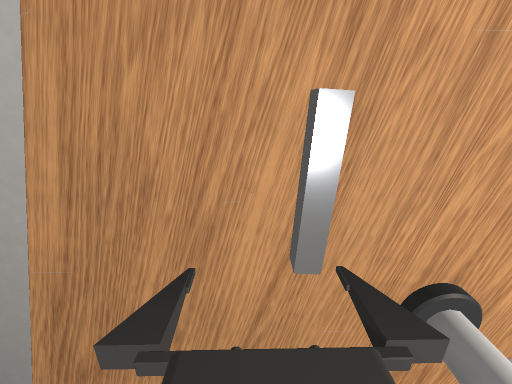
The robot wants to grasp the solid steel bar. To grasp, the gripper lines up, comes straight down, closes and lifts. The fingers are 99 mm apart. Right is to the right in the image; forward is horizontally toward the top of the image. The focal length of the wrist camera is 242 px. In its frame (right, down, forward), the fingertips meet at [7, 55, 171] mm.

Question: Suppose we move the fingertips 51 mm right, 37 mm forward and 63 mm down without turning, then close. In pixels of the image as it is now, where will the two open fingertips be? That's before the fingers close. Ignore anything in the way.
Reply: [264, 190] and [373, 189]

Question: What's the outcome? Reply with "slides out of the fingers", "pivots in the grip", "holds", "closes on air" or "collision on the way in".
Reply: holds
